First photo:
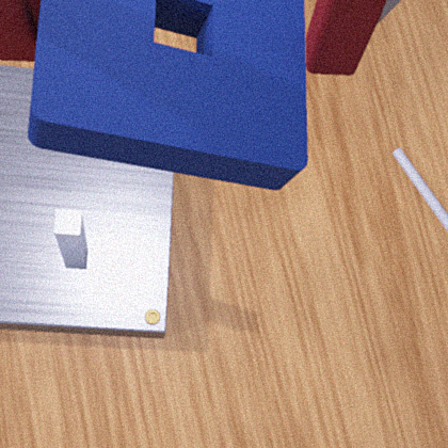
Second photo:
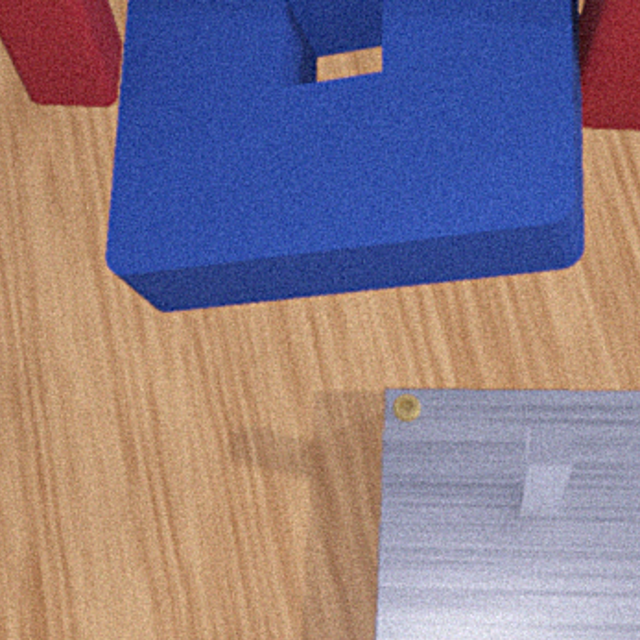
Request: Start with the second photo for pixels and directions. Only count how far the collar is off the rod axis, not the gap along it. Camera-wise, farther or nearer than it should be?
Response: Farther
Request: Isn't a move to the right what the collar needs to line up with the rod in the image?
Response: Yes
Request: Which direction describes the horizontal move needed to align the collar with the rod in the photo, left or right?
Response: Right
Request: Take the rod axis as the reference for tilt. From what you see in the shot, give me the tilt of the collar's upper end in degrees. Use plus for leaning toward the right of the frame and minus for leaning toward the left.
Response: -12°
